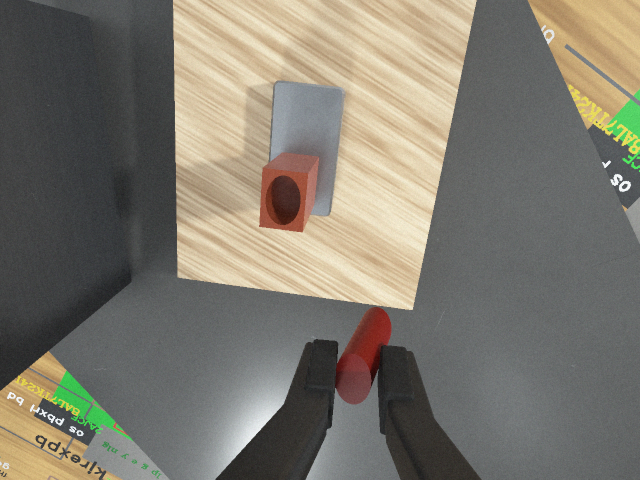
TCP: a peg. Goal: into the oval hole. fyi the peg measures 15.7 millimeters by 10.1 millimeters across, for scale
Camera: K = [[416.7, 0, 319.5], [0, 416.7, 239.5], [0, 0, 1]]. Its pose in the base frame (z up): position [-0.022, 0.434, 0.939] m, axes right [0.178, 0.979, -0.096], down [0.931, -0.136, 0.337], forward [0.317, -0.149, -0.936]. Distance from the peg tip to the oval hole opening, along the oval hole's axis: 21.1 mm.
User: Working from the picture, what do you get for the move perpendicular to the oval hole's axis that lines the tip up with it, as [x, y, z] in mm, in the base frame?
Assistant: [-41.7, -26.1, 0.0]

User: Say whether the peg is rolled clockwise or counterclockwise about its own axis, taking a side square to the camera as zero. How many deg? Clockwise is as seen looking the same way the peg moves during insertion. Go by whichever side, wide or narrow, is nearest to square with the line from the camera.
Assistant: counterclockwise, 16°

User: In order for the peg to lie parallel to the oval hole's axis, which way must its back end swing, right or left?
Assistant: right

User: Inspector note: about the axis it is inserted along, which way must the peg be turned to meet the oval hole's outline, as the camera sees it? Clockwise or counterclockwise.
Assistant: clockwise

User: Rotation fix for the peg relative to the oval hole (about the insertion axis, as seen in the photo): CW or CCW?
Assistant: CW

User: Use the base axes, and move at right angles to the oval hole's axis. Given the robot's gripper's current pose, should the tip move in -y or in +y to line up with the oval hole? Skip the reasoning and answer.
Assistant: -y

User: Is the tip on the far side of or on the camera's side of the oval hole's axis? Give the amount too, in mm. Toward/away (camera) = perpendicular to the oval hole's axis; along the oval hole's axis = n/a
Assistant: far side, 30 mm
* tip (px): (375, 328)
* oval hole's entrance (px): (283, 200)
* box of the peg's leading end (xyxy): [360, 306, 391, 349]
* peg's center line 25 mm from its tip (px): (355, 372)
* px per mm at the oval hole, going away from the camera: 2.8
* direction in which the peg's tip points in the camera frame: [0.34, -0.29, 0.90]
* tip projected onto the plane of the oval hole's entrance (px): (374, 298)
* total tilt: 15°
